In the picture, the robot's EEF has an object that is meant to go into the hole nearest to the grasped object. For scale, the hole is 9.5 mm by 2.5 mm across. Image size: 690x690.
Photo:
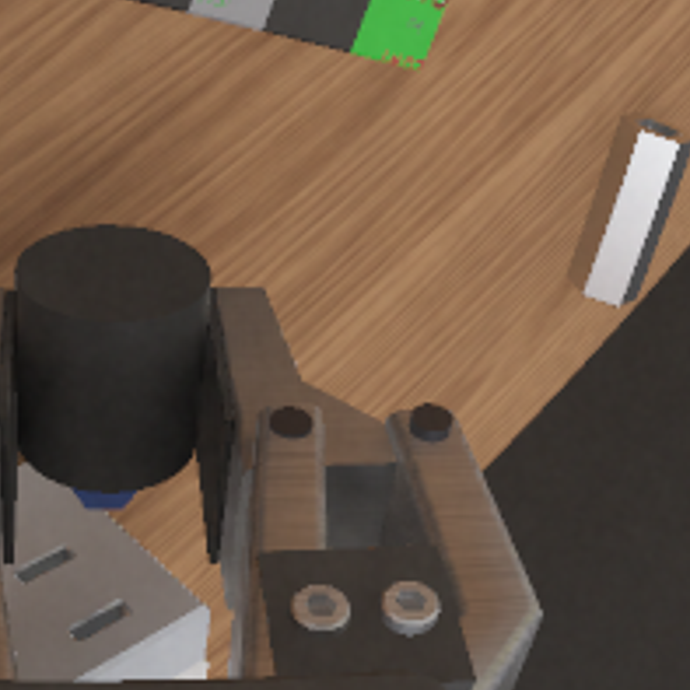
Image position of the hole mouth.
(99, 620)
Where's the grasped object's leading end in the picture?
(104, 506)
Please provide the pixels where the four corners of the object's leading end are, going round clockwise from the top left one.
(85, 503), (123, 503), (123, 509), (85, 508)
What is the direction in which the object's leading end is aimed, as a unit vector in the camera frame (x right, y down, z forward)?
[-0.01, 0.87, 0.49]
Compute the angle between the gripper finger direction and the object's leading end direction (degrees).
92.4°
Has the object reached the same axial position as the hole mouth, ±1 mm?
No
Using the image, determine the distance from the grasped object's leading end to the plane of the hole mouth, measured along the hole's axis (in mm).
24.4 mm
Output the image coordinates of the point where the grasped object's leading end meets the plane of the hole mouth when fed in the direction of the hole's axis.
(100, 620)
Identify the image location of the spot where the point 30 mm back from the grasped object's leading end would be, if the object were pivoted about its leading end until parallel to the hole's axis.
(110, 329)
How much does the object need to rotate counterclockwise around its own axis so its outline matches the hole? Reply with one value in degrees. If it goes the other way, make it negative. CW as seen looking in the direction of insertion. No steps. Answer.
+37.2
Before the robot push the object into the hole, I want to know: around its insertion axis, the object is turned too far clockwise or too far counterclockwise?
Too far clockwise
